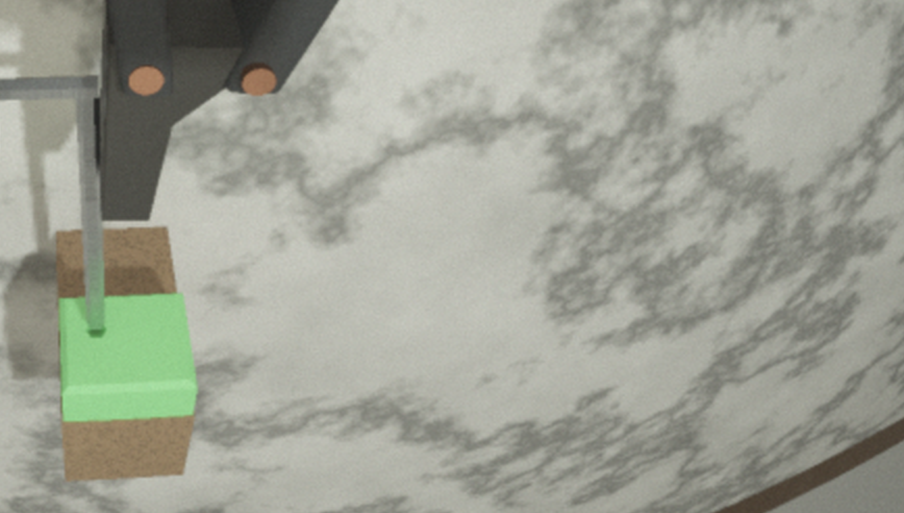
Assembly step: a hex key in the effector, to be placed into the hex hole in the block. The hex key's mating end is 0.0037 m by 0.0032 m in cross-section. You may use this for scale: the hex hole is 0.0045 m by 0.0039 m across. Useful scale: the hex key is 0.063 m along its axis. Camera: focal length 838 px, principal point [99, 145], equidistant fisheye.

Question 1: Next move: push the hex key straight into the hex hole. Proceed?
Not yet. Roll the hex key 2° counterclockwise, as seen from its rear end. Then slide it straight in.

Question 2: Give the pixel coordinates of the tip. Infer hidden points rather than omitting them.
[96, 323]

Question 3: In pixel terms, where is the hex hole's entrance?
[96, 329]

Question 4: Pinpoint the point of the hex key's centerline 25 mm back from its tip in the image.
[92, 243]

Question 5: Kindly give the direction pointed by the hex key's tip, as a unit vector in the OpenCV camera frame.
[0.02, 0.74, 0.67]

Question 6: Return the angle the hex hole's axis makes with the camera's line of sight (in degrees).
35

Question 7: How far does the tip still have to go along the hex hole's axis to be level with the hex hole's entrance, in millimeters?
2.2 mm

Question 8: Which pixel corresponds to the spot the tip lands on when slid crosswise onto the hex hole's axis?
[96, 323]

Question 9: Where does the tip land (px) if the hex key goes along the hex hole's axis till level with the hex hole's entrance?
[96, 329]
